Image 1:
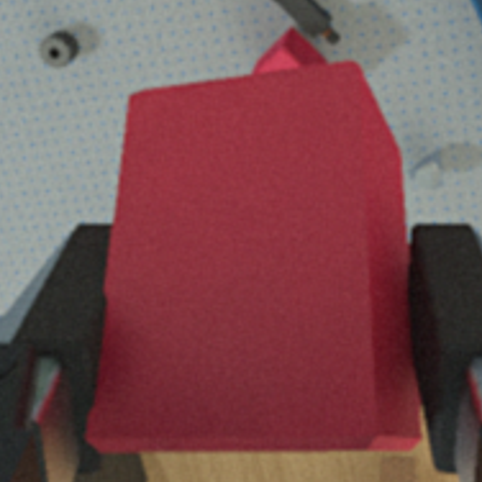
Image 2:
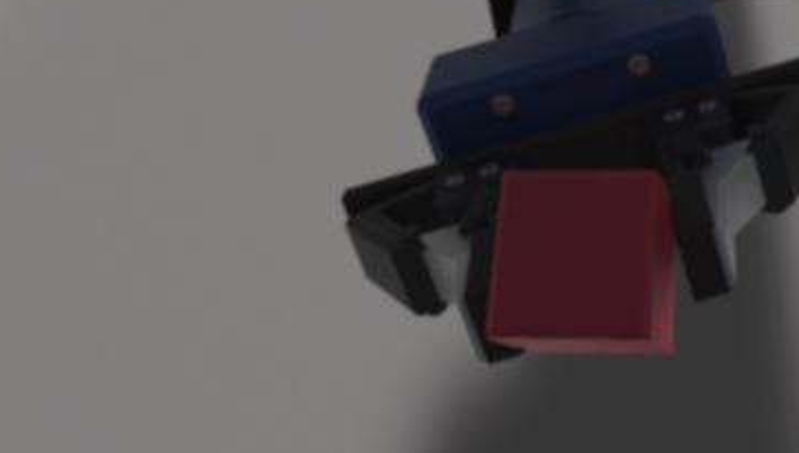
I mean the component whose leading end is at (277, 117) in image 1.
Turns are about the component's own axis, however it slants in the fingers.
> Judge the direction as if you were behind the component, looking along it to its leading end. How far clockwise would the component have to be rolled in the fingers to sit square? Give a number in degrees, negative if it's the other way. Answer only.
16
